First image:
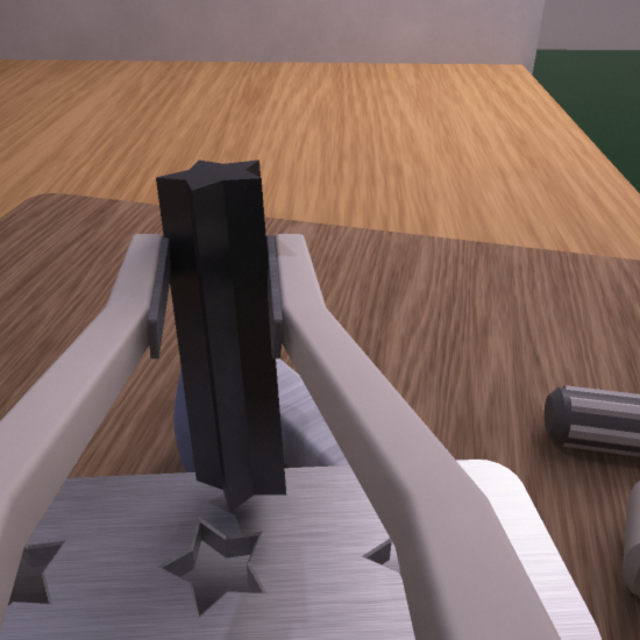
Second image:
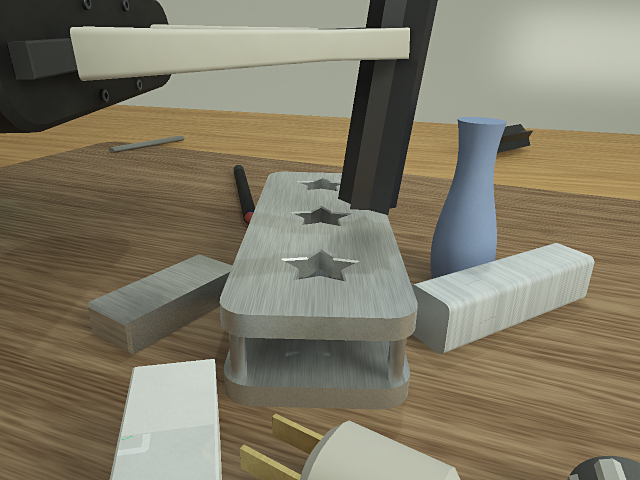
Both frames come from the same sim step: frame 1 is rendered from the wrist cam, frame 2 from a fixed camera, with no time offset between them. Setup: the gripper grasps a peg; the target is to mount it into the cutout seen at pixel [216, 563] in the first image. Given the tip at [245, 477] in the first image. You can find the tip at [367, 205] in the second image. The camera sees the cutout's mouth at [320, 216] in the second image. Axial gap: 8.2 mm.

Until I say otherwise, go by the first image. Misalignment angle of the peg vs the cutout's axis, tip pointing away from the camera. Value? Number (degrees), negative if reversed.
-6.8
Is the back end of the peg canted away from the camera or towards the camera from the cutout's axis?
Away
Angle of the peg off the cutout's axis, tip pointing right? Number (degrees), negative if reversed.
3.4
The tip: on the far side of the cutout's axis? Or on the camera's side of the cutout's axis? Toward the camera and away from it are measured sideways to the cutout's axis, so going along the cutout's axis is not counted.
Far side
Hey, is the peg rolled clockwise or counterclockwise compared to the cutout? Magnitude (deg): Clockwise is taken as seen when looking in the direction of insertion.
Clockwise, 1.9°
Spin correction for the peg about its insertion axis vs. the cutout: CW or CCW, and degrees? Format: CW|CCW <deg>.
CCW 1.9
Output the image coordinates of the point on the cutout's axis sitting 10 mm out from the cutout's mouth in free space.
[215, 536]
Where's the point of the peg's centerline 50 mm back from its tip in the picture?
[228, 312]
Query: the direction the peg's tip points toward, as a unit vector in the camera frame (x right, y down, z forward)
[0.09, 0.94, 0.34]
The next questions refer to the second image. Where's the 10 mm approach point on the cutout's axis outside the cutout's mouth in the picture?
[321, 194]
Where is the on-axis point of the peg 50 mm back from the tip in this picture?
[390, 82]
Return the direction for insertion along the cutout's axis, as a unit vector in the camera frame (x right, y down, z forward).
[-0.03, 0.92, 0.38]
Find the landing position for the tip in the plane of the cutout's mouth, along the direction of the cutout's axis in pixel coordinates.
[366, 223]
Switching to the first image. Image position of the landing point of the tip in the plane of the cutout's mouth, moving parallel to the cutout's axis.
[245, 498]
